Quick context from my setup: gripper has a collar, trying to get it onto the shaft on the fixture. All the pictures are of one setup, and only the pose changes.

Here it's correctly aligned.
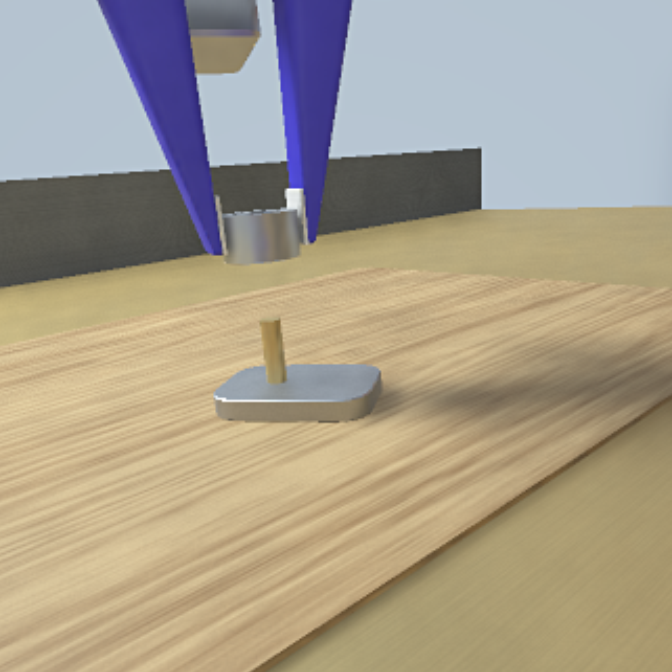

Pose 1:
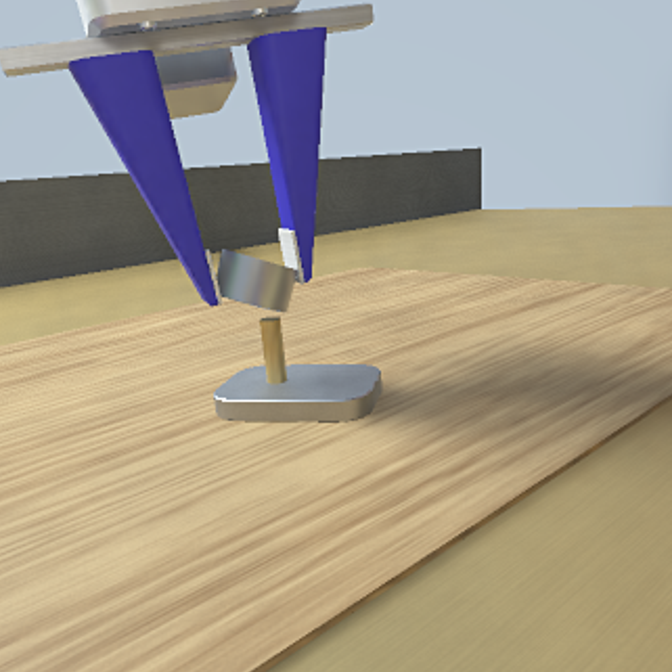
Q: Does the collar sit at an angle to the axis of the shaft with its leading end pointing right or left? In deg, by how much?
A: Left, 21.1 degrees

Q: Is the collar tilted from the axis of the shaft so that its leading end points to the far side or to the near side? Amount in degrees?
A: Near side, 6.4 degrees
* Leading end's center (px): [250, 302]
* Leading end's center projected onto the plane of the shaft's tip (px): [252, 321]

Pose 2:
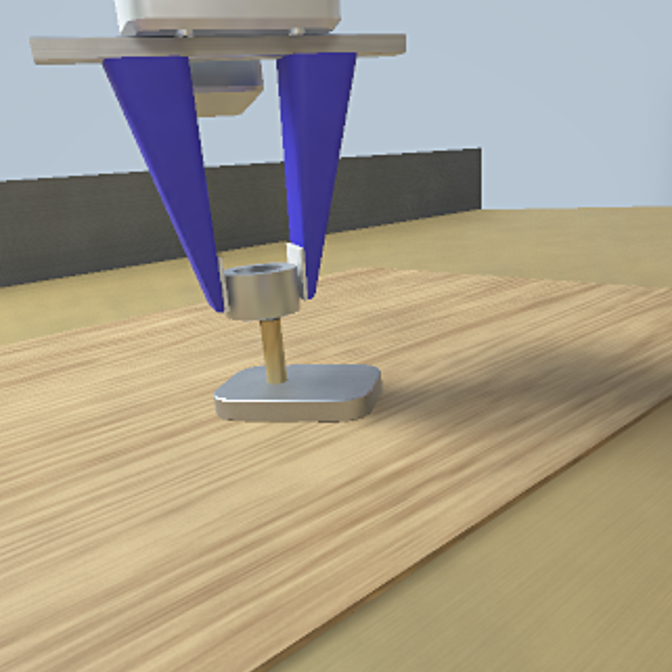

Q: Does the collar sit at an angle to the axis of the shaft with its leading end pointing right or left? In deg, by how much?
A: Left, 0.1 degrees

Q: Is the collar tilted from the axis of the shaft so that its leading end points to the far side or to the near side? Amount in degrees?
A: 0.0 degrees
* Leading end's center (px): [263, 312]
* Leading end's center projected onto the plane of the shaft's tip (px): [264, 319]

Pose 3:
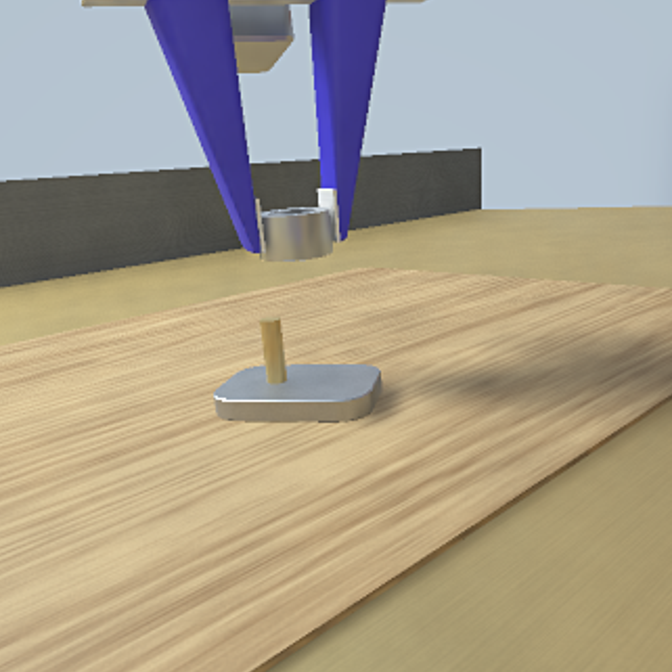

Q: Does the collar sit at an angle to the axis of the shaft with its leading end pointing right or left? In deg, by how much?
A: Right, 0.1 degrees

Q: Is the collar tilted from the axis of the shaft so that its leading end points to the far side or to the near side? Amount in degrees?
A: Far side, 2.3 degrees
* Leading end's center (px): [296, 255]
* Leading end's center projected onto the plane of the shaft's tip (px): [302, 308]

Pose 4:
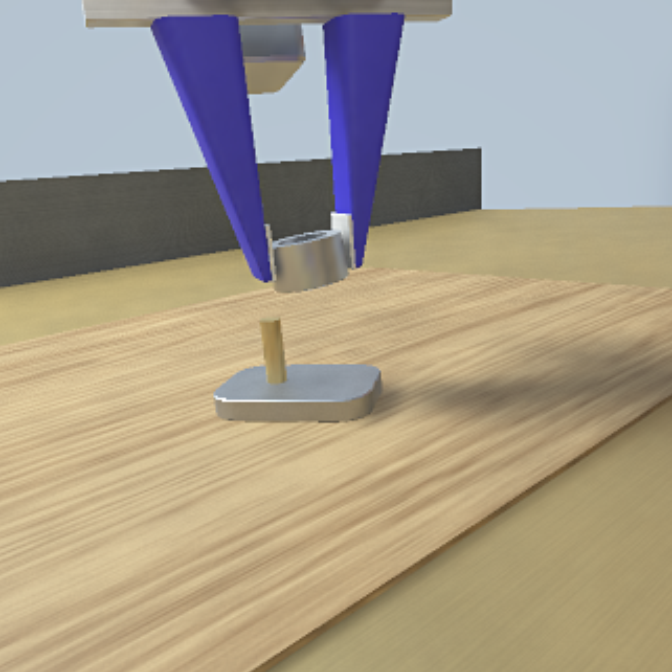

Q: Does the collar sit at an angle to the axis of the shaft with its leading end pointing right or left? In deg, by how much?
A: Right, 6.5 degrees

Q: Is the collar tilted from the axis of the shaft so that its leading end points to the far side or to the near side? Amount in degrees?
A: Far side, 0.9 degrees
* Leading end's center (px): [311, 282]
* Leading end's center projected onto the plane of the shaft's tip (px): [314, 314]

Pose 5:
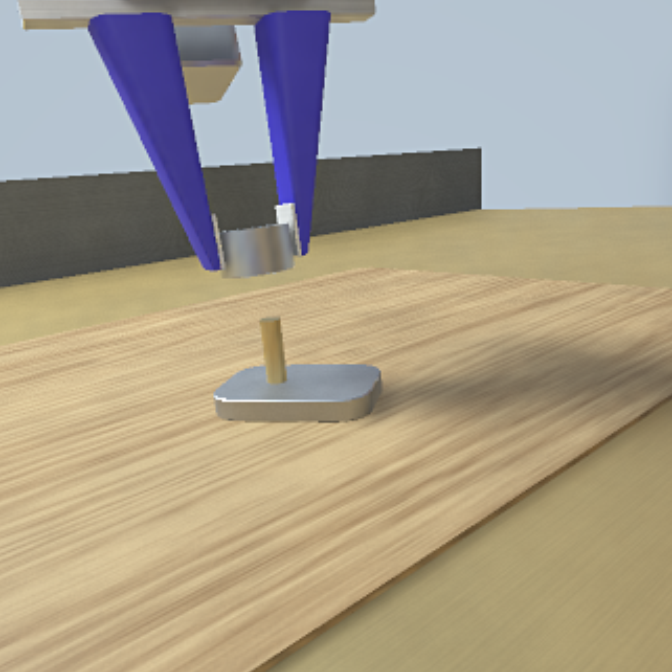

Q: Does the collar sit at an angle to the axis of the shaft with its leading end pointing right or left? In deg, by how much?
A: Right, 2.7 degrees

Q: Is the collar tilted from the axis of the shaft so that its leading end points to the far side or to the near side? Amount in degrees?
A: Near side, 2.7 degrees
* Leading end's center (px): [258, 272]
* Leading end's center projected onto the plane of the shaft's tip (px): [263, 315]

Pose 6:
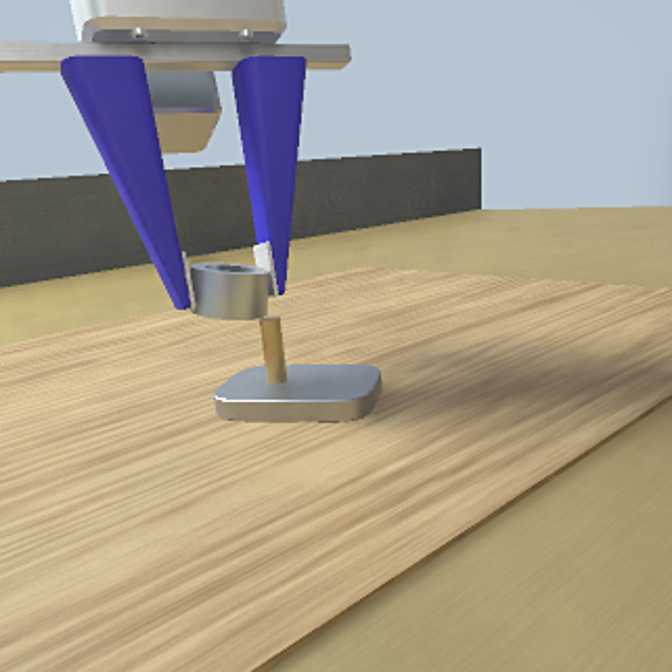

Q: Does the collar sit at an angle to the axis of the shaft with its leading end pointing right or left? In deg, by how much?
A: Left, 9.9 degrees

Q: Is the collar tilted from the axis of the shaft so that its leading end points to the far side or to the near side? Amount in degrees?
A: Near side, 0.1 degrees
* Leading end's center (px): [228, 312]
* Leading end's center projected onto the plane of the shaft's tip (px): [230, 324]
